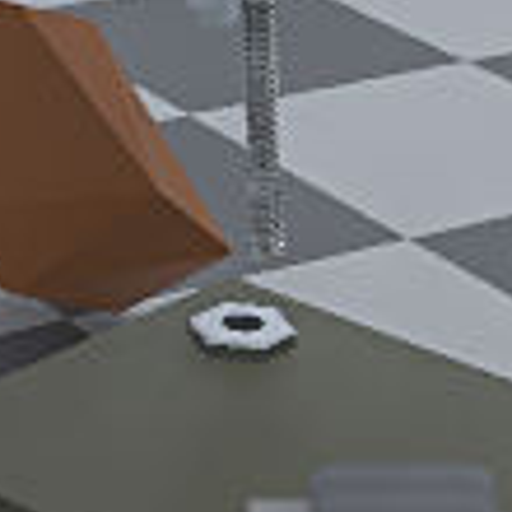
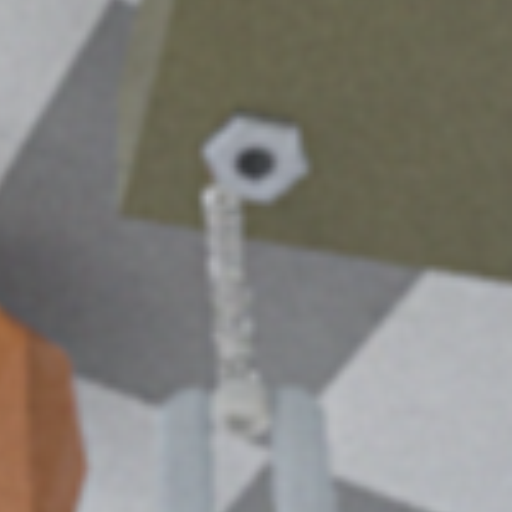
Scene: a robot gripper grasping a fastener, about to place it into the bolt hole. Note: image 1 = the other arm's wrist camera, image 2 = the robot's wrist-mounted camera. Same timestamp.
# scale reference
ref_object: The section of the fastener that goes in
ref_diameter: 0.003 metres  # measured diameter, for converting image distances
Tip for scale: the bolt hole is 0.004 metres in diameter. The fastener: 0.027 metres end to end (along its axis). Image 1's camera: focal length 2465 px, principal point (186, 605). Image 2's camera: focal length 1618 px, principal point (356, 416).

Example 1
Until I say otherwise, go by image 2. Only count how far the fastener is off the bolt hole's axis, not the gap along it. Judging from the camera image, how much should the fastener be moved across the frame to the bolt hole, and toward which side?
3.4 mm toward the right
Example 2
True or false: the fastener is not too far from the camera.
True
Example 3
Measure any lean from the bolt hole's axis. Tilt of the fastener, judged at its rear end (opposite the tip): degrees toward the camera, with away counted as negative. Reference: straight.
-5°
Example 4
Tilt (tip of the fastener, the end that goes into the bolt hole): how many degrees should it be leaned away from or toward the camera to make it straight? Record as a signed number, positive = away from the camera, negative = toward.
5°
